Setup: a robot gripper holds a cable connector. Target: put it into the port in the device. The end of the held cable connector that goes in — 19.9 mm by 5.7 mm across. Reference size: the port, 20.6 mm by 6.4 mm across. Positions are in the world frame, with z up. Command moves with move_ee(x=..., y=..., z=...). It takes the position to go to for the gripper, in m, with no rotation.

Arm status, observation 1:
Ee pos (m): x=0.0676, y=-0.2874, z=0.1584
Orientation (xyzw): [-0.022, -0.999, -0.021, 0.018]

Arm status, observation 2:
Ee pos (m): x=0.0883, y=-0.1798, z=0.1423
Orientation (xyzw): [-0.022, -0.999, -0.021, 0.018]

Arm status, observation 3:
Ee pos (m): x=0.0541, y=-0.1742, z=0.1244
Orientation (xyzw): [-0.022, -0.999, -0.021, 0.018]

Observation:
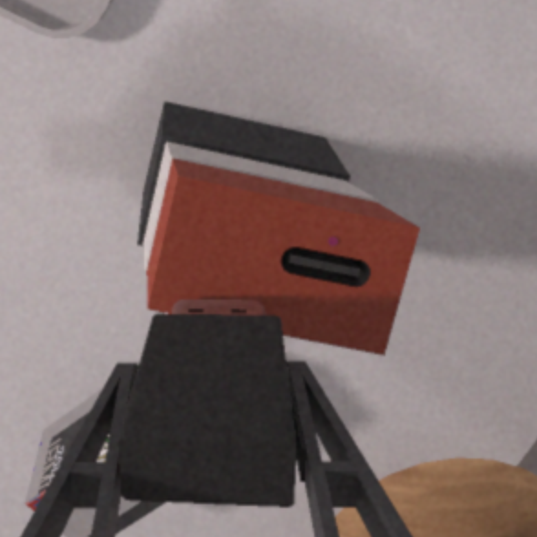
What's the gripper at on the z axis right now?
0.1244
